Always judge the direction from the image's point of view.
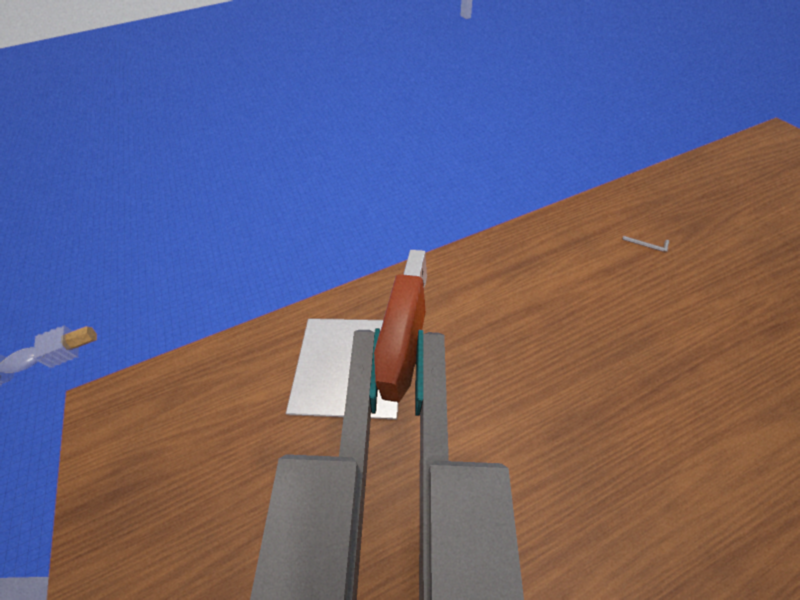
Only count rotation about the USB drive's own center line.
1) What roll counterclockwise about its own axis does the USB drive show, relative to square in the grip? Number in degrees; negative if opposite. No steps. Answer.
7
